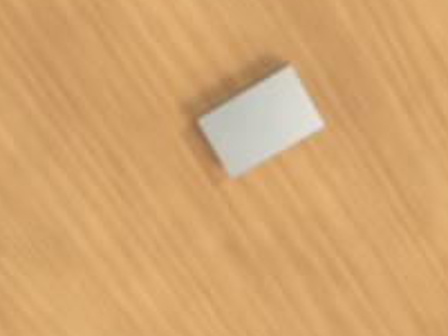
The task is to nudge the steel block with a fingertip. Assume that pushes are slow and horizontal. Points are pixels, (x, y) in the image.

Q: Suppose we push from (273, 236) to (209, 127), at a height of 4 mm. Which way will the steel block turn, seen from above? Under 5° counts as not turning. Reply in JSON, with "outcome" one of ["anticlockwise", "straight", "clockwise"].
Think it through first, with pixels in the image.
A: In the image, it goes mostly up.
The center of mass is at (259, 119).
The push's line passes left of the center of mass.
Pushing up, left of the center of mass, turns it clockwise.
Answer: {"outcome": "clockwise"}
